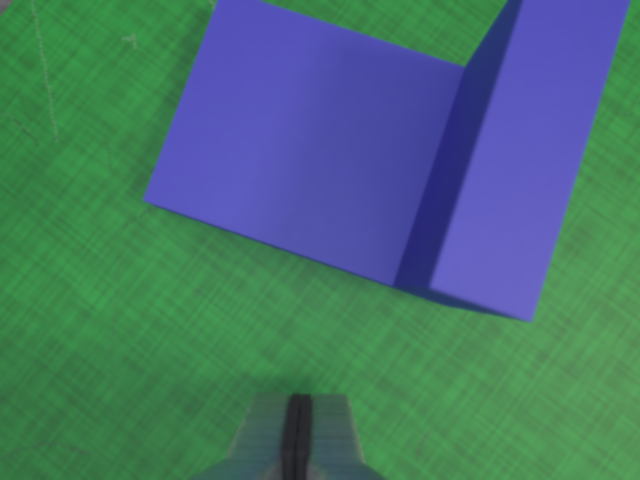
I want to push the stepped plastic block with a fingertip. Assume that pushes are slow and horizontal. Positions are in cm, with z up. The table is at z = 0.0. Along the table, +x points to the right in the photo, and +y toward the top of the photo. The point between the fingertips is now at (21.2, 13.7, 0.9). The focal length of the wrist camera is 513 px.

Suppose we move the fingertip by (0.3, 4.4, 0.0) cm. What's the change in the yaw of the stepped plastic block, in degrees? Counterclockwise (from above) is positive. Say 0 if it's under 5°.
-9

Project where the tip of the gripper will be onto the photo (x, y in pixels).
(317, 210)

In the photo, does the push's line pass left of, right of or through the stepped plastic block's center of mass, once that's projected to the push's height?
Left of it
